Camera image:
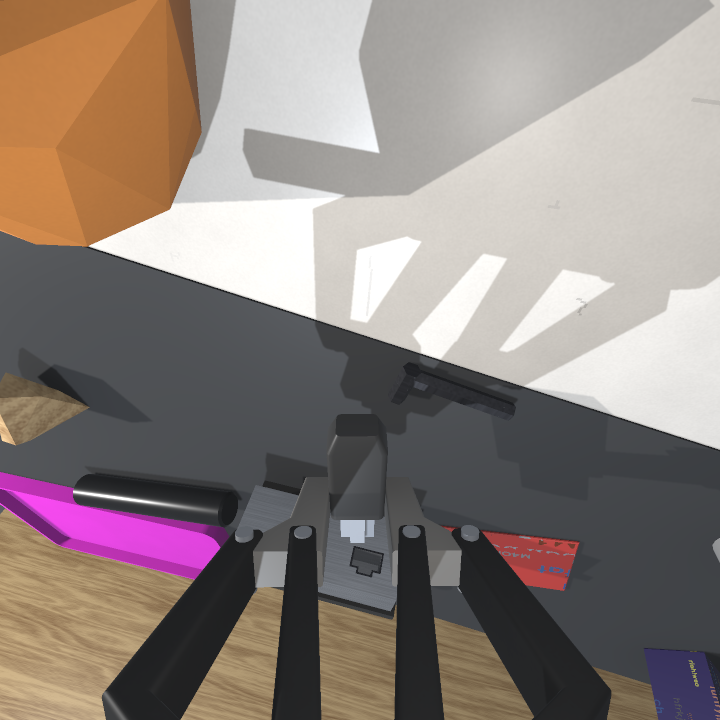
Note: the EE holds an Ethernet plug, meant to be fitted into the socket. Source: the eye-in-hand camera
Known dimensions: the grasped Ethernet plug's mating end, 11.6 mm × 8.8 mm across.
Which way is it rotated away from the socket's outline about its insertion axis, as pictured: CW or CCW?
CCW

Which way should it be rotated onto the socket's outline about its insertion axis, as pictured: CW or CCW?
CW

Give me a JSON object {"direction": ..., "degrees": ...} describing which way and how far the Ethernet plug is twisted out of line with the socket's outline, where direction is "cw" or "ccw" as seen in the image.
{"direction": "ccw", "degrees": 12}

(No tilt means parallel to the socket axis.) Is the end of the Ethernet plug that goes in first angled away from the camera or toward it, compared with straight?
toward

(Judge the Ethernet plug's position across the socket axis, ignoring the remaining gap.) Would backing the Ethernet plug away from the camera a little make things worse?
No

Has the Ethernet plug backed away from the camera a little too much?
No

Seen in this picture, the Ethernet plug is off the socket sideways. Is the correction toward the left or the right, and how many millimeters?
Toward the right, 6.3 mm

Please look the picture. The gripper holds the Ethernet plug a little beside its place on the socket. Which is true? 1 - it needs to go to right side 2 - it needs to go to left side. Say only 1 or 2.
1

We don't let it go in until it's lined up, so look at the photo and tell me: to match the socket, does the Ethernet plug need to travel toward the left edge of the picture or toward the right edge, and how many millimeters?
Toward the right edge, 6.3 mm

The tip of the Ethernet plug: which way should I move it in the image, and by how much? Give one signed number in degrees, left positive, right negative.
6°
